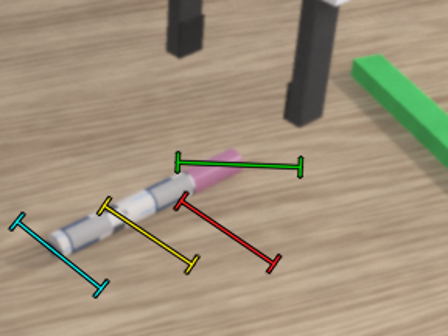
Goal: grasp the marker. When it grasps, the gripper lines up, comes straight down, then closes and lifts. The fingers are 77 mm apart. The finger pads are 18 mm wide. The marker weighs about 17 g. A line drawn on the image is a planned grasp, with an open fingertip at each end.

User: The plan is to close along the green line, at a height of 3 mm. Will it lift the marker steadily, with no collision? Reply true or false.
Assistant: false
